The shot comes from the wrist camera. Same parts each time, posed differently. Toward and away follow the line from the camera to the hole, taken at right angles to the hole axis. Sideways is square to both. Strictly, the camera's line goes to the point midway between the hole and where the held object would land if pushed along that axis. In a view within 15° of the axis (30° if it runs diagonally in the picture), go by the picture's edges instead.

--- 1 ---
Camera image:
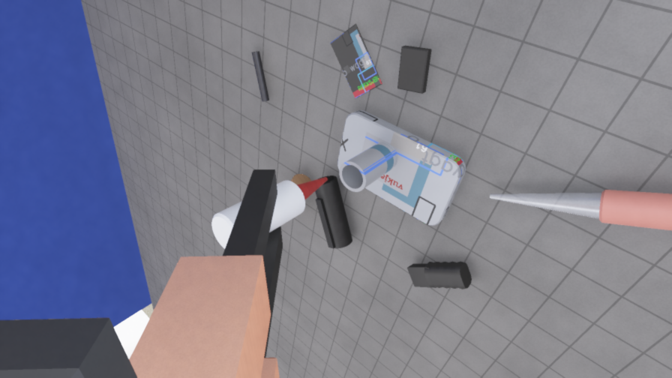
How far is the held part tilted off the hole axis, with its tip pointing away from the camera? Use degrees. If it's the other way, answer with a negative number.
1
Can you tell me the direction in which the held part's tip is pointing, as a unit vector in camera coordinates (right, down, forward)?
[0.61, -0.36, 0.70]

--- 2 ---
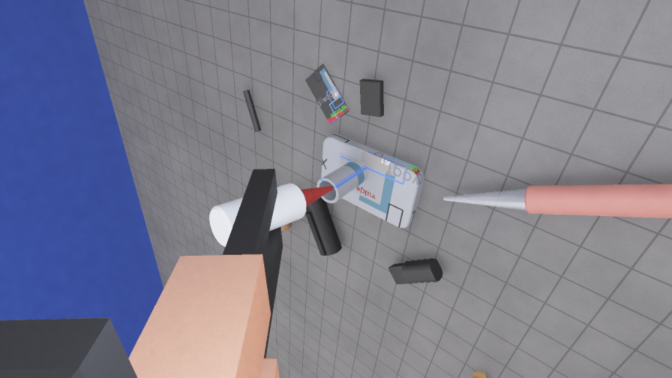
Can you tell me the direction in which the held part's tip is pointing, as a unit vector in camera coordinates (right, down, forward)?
[0.70, -0.25, 0.67]

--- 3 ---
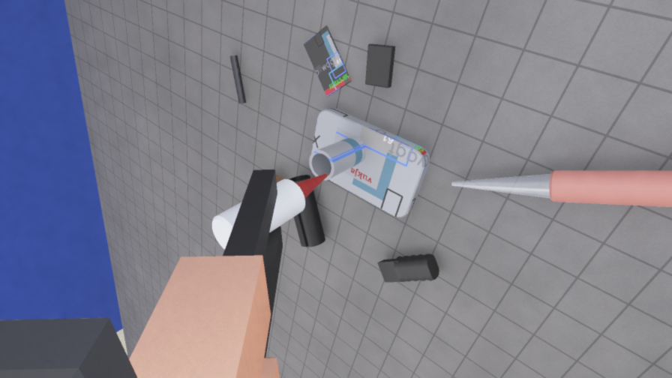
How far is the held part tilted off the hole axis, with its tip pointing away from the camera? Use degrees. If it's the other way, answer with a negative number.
-5
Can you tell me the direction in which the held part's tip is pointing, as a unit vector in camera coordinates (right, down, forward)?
[0.61, -0.41, 0.68]

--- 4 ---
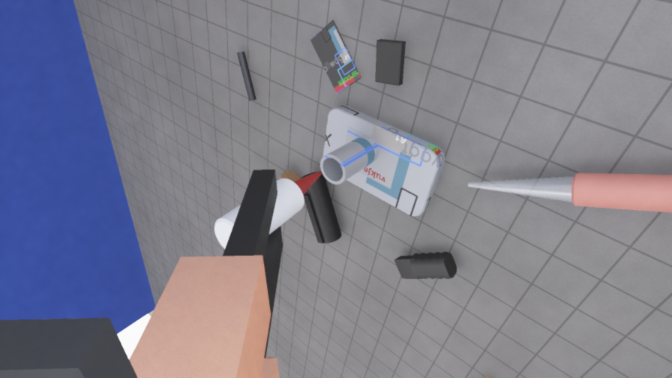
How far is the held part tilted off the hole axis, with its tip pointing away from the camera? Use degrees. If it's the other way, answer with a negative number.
4
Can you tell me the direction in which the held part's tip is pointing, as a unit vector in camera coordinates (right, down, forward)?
[0.53, -0.44, 0.72]

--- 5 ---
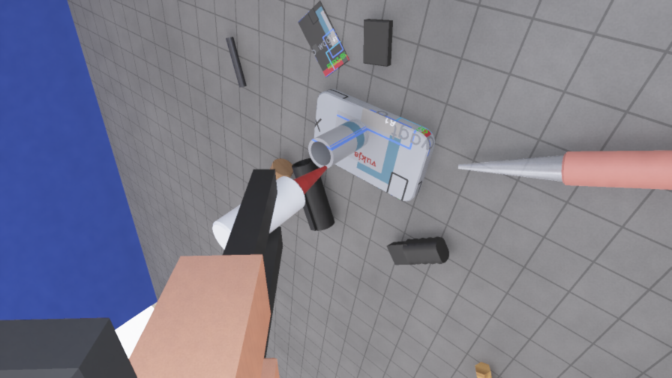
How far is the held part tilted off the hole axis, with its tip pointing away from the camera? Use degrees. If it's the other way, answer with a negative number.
-3
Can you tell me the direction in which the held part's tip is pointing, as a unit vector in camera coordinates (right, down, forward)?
[0.61, -0.50, 0.61]

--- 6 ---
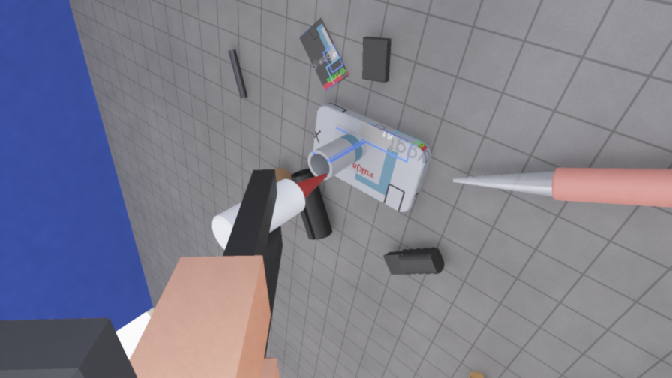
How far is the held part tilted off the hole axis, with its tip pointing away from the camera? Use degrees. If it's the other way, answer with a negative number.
0
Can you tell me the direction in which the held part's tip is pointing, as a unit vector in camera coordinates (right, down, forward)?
[0.61, -0.41, 0.68]

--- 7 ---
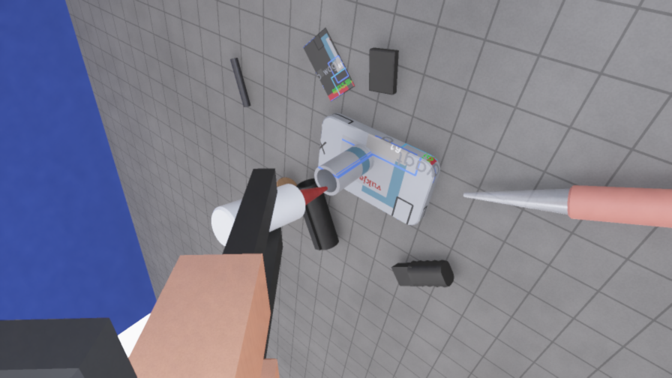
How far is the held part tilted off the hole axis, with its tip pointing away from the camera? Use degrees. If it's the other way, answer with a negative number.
7
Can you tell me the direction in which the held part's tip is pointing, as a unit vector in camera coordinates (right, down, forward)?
[0.62, -0.25, 0.75]

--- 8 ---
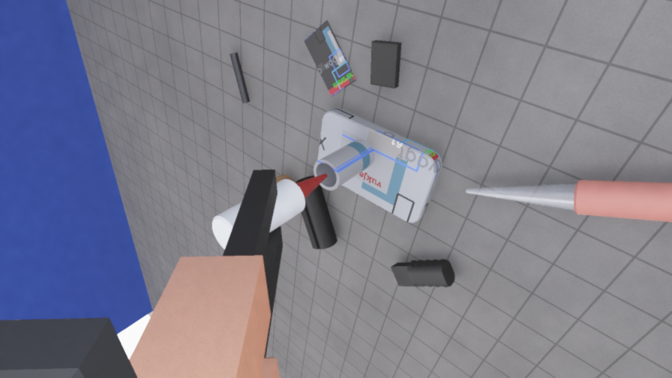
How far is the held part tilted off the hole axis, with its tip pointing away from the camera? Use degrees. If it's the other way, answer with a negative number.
0
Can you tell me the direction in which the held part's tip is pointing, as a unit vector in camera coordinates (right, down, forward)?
[0.61, -0.41, 0.68]
